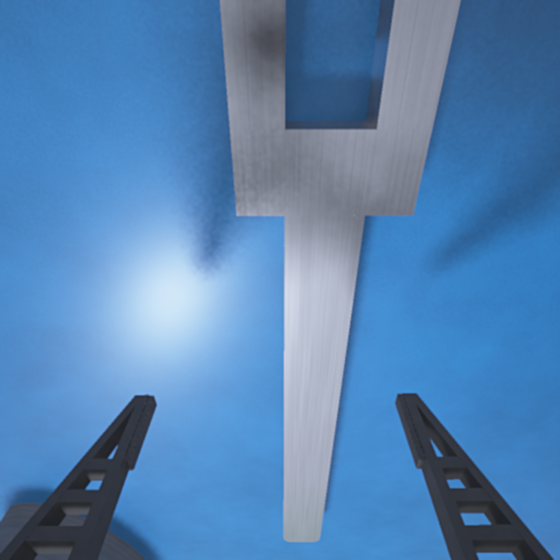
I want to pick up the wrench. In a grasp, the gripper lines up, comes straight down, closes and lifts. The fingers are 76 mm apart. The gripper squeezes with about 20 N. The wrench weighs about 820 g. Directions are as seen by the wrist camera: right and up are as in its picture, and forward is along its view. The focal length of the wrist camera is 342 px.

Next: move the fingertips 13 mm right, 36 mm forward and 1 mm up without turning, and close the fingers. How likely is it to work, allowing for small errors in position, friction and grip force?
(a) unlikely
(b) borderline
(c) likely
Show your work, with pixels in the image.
Open fingertips: [218, 367] and [398, 366]
Their height above the table: 7 mm
Way in: clear.
The fingers overlap it by 7 mm from their tips.
Width at the pads: 23 mm
Once gripped, the pads press on it head-on.
Weight: about 820 g
Center of mass: [311, 371], 3 mm horizontally from the middle of where it's gripped
The pads can hold that.
Answer: c

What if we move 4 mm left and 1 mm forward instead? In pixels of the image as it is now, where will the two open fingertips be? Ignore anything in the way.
[144, 398] and [381, 396]

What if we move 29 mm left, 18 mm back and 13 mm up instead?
[22, 374] and [310, 371]

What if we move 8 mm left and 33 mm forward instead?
[165, 371] and [349, 370]

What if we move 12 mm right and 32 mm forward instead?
[214, 372] and [398, 370]
